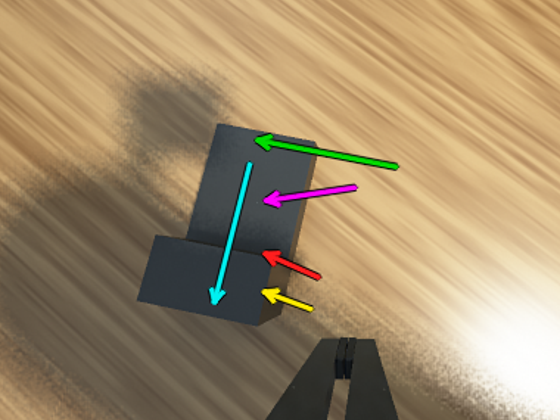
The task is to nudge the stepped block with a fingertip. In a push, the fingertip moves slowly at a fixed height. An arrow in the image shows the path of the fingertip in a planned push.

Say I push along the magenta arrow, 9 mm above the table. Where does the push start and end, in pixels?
From [354, 187] to [266, 200]

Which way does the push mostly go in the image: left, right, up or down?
left

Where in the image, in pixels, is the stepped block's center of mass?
[238, 239]

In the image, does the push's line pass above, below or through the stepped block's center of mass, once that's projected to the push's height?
Above it

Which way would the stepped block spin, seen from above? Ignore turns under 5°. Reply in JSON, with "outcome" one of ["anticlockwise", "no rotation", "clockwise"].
{"outcome": "anticlockwise"}
